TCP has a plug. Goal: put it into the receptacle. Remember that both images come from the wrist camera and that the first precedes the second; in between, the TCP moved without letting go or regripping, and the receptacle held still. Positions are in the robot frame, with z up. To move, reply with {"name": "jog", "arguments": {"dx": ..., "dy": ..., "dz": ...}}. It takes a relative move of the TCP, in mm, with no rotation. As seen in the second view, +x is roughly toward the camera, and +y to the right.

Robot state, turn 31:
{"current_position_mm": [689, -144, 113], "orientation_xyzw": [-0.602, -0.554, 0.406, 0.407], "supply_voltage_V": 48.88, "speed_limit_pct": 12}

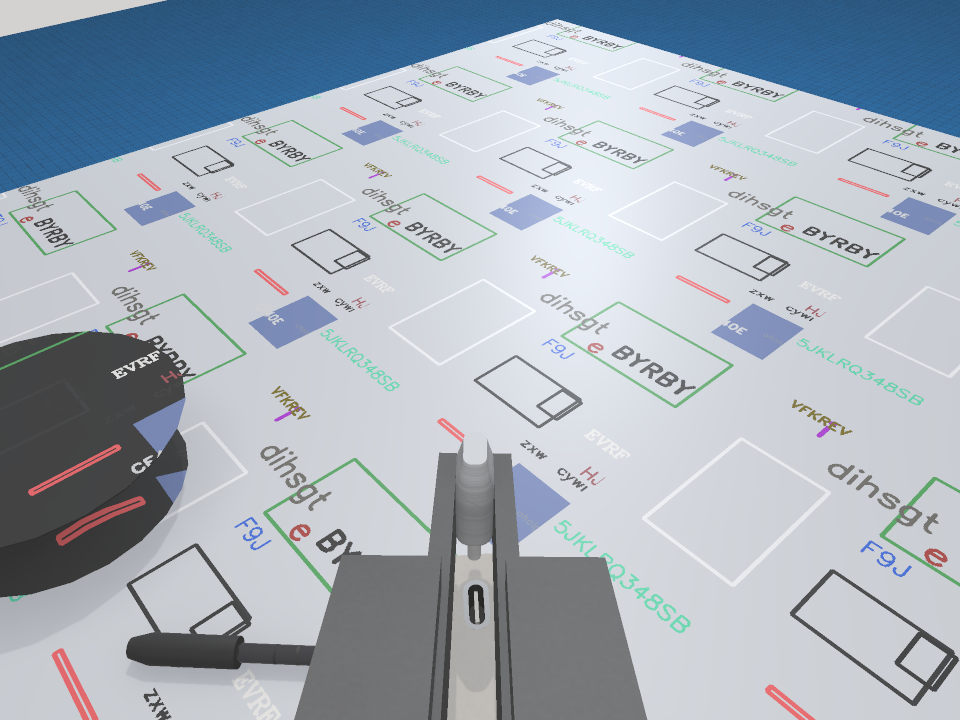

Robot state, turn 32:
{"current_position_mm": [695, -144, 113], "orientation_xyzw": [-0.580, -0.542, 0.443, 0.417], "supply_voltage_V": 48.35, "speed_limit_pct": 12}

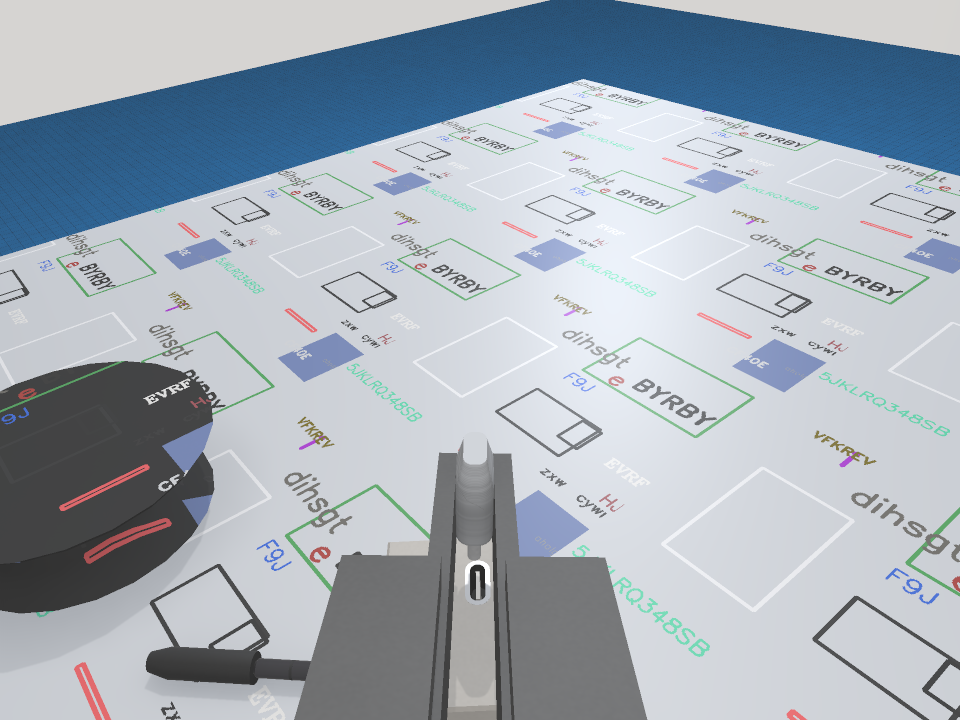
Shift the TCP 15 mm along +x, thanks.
{"name": "jog", "arguments": {"dx": 15, "dy": 0, "dz": 0}}
